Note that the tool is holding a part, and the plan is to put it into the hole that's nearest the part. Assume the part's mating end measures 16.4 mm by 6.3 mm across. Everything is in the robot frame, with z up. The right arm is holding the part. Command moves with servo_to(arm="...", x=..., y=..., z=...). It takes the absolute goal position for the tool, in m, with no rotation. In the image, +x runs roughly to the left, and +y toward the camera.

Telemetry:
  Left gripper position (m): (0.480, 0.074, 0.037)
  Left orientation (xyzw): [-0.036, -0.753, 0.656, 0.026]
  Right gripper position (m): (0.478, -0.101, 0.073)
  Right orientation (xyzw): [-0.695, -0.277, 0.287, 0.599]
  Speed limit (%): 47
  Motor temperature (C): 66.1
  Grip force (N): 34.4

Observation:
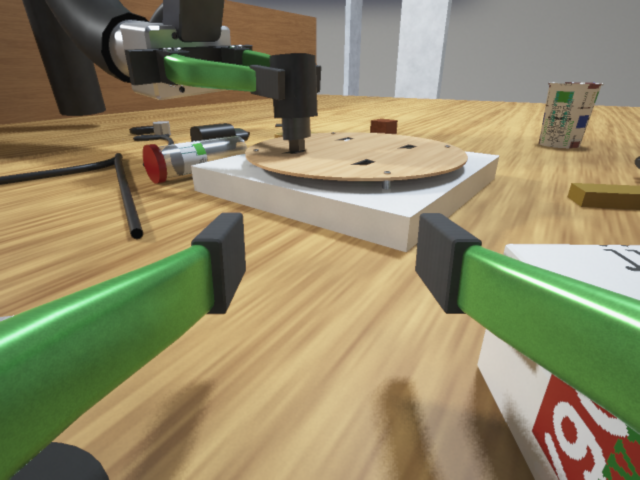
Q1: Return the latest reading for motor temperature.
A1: 66.1 C
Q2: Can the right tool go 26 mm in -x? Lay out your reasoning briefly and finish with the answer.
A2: Now at (0.478, -0.101, 0.073)
Move by (-0.026, 0.000, 0.000)
x: 0.478 - 0.026 = 0.452
y: -0.101 + 0.000 = -0.101
z: 0.073 + 0.000 = 0.073
So: servo_to(arm="right", x=0.452, y=-0.101, z=0.073)
